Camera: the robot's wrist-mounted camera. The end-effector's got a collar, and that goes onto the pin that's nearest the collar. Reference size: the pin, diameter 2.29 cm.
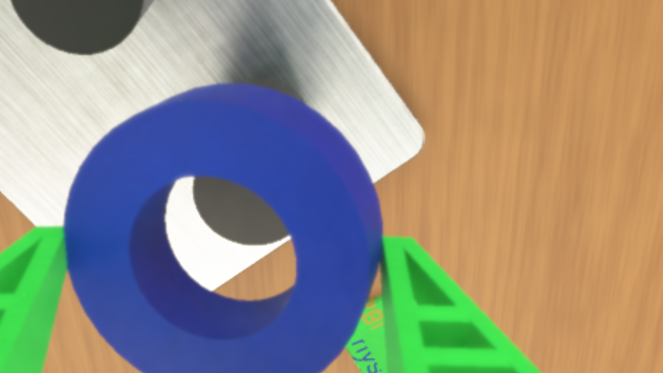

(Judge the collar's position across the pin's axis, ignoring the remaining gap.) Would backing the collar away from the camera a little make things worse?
No
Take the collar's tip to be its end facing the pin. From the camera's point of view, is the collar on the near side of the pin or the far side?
The near side.
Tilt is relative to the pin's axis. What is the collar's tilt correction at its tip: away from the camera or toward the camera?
The tip needs 6.5° toward the camera.
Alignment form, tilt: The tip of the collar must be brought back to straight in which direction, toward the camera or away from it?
The tip must be brought back 6.5° toward the camera.
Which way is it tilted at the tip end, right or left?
right
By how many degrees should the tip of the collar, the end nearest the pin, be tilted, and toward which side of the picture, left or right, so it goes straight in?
13.2° to the left
